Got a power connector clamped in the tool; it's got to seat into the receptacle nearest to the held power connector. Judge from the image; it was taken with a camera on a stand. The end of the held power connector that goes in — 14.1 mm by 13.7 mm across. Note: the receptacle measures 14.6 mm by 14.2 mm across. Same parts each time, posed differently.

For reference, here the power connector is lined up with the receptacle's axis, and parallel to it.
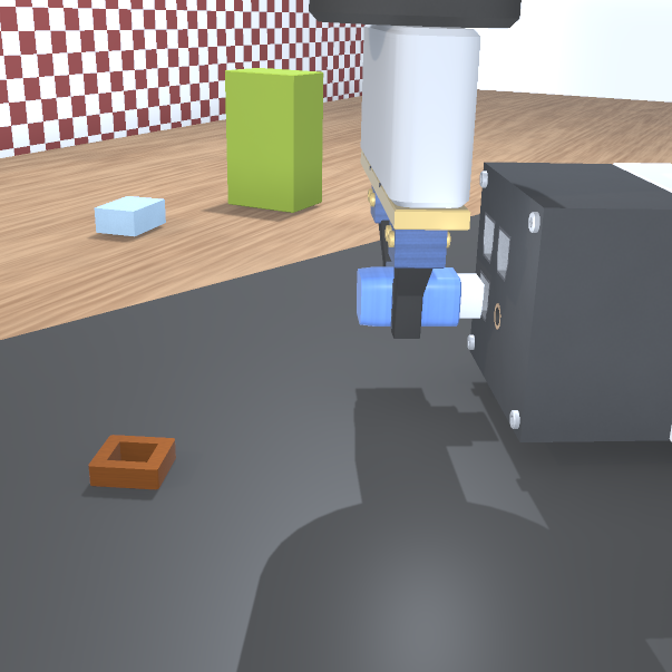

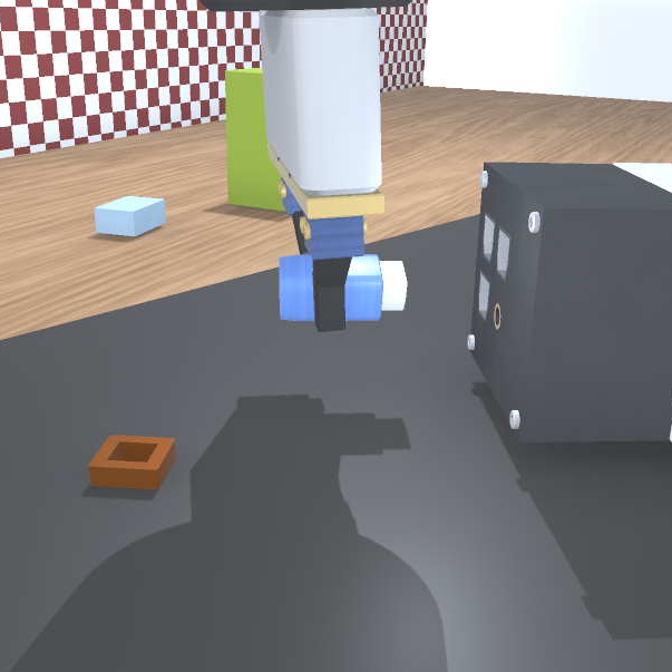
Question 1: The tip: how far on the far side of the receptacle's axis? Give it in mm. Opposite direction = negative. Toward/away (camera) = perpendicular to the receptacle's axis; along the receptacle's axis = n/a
-2.8

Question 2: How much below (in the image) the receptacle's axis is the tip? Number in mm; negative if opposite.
-3.4

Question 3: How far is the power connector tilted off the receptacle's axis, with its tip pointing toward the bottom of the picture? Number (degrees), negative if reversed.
-1

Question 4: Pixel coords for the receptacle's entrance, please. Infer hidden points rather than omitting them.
(483, 296)

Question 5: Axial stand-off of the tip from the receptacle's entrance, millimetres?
30.8 mm
